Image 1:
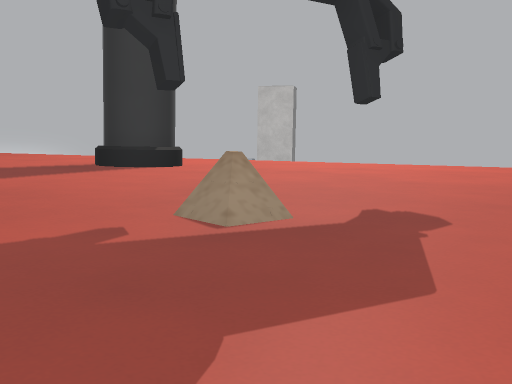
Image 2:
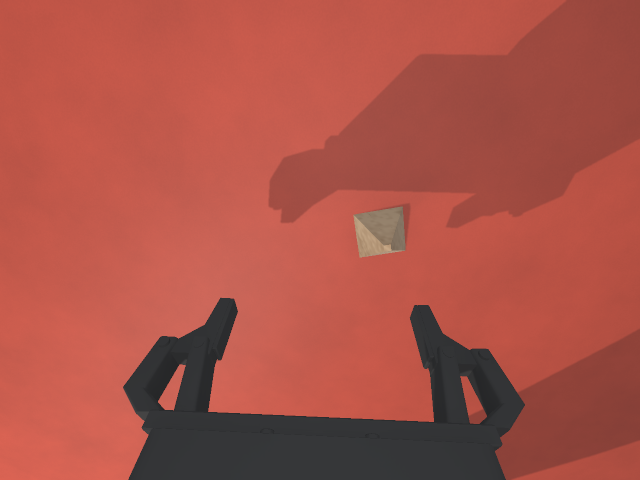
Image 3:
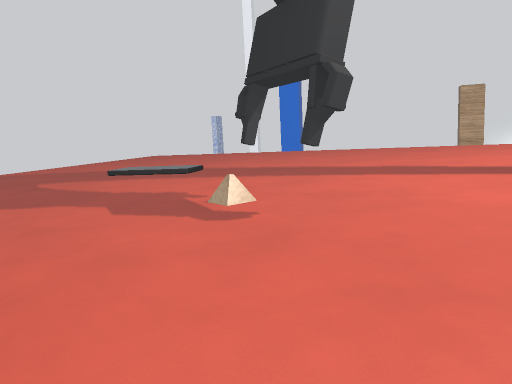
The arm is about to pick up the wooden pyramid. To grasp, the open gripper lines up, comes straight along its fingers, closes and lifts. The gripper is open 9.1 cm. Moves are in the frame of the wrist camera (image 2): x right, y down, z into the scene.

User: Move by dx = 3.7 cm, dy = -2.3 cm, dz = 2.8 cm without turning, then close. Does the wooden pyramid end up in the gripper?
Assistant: No.
